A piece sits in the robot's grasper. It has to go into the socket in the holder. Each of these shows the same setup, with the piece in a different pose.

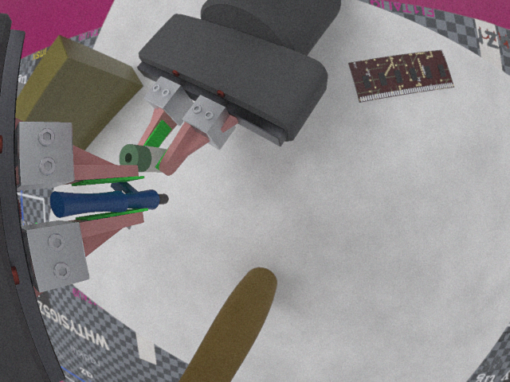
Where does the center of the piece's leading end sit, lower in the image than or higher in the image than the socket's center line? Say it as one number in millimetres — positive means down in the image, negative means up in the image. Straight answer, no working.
+18.7
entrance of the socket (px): [128, 157]

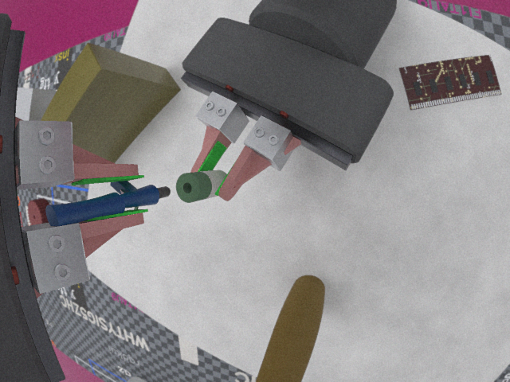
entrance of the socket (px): [187, 187]

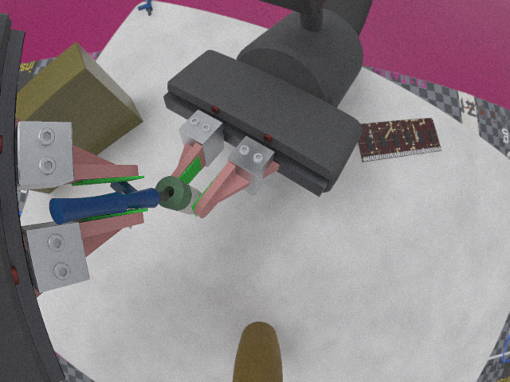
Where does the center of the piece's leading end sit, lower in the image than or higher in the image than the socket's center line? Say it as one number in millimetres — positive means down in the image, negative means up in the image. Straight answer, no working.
+2.1
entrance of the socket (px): [168, 191]

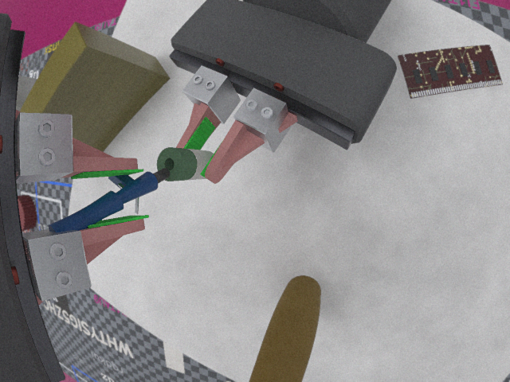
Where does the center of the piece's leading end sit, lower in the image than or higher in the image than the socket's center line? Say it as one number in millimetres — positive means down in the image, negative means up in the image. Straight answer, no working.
+3.3
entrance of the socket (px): [169, 164]

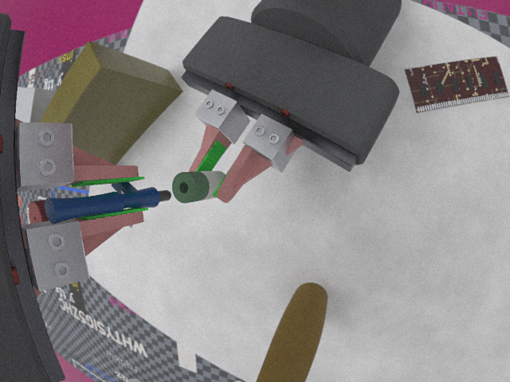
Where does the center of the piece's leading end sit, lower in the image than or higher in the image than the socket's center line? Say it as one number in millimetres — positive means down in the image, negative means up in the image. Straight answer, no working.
+2.4
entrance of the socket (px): [183, 187]

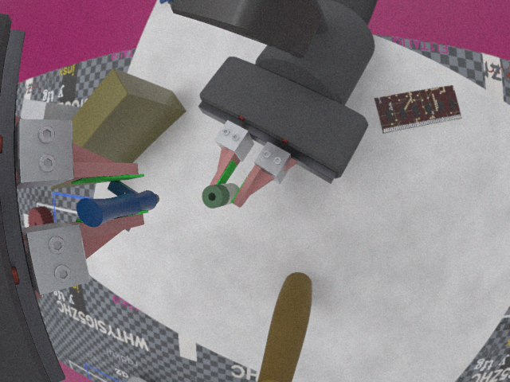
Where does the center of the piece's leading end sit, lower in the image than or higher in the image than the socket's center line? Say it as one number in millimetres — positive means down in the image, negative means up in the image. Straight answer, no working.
-3.7
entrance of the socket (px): [211, 196]

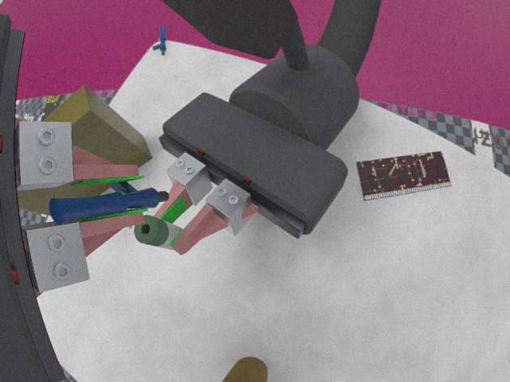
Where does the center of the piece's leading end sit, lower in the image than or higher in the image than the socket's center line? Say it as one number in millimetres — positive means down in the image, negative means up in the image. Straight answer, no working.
-17.2
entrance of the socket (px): [145, 229]
